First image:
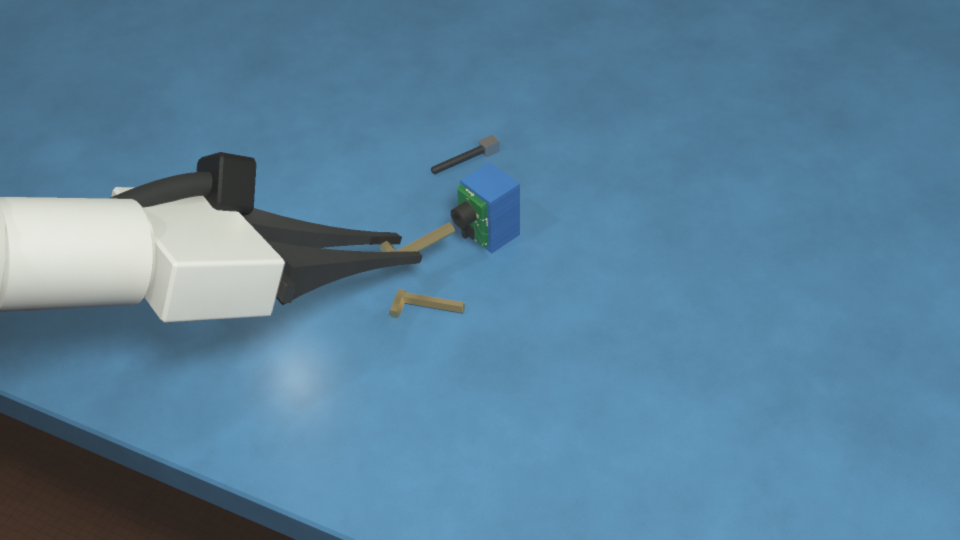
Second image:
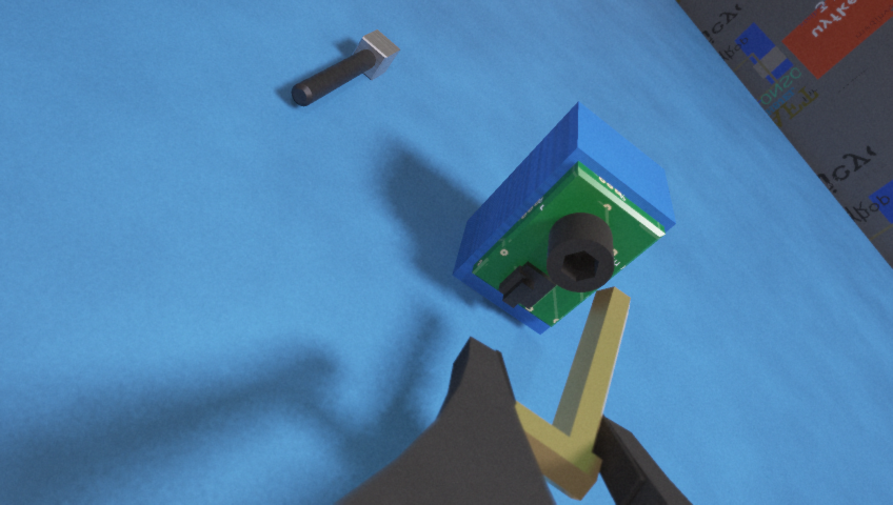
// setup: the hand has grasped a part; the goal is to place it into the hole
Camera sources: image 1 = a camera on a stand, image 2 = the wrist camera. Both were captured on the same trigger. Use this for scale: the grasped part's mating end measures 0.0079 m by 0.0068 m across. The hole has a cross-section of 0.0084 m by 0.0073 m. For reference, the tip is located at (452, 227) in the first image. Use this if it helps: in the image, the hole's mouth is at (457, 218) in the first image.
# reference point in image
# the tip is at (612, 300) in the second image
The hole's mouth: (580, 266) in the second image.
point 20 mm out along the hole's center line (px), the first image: (433, 233)
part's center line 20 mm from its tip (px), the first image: (425, 241)
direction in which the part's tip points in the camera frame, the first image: [0.84, -0.47, 0.26]
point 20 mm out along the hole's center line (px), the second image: (579, 328)
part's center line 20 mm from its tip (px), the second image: (593, 366)
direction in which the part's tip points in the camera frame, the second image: [0.37, -0.53, 0.77]
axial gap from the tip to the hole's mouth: 9 mm
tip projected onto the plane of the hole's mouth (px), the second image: (611, 273)
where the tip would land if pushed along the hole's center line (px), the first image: (463, 220)
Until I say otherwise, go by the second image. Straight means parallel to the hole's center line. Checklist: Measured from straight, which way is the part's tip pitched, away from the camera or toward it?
The tip is pitched 3° away from the camera.
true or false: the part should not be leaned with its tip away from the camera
true
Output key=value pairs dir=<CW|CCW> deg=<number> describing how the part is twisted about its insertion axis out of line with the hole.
dir=CCW deg=8
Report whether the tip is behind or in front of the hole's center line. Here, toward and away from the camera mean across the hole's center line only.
behind
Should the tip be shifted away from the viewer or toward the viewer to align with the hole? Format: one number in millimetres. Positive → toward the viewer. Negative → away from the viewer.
2
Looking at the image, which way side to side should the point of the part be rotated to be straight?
Left
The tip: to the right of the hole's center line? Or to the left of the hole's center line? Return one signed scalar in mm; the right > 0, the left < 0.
6
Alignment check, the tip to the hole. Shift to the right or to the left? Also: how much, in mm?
6 mm left
